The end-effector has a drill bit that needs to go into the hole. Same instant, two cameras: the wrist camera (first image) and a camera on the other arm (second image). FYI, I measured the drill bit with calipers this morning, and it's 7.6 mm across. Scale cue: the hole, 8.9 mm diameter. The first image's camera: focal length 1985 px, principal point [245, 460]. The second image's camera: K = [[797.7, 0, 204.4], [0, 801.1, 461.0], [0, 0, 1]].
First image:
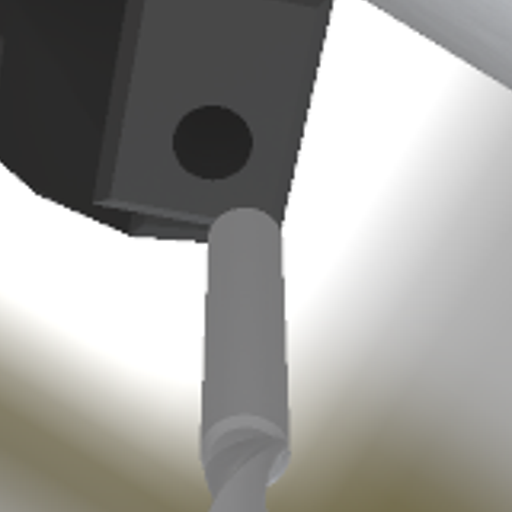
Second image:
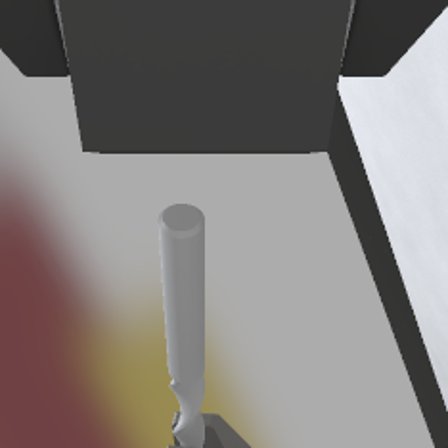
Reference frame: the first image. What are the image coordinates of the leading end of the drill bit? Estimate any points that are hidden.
[245, 238]
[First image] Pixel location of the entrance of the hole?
[212, 143]
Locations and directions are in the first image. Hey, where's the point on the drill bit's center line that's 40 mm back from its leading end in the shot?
[245, 446]
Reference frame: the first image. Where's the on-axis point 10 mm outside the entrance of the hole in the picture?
[211, 180]
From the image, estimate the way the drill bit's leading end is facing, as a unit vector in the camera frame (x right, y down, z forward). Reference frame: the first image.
[0.00, -0.53, 0.85]
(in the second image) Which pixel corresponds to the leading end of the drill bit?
[181, 217]
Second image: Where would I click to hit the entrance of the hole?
[172, 100]
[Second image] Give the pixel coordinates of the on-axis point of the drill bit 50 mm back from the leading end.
[187, 392]
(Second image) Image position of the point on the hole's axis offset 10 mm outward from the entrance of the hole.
[175, 161]
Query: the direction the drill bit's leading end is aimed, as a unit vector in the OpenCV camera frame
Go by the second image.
[0.00, -0.49, -0.87]
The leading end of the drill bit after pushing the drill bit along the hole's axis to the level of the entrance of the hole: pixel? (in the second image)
[176, 82]
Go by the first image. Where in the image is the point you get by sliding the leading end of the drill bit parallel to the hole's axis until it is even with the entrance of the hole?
[245, 144]
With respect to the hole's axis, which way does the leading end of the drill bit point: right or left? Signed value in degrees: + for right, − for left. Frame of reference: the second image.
0
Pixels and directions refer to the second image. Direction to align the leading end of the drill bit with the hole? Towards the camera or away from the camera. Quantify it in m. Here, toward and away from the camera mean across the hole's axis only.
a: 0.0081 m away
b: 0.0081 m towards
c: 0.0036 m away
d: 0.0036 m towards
d
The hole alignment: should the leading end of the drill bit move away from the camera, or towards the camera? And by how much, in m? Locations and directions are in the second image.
towards, 0.0036 m
